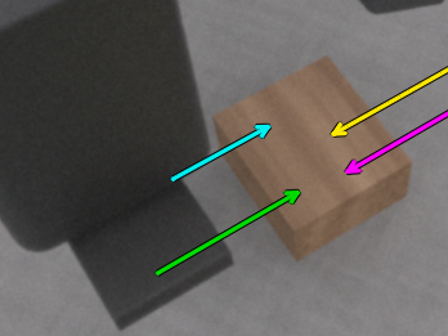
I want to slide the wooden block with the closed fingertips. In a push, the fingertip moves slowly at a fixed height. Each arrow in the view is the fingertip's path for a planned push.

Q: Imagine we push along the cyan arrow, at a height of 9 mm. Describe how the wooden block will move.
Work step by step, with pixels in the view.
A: The push goes from (173, 178) to (268, 126).
In the view, it goes mostly right.
The center of mass is at (311, 157).
The push's line passes above the center of mass.
Pushing right, above the center of mass, turns it clockwise.
Answer: It slides, and turns clockwise by about 15° (seen from above).
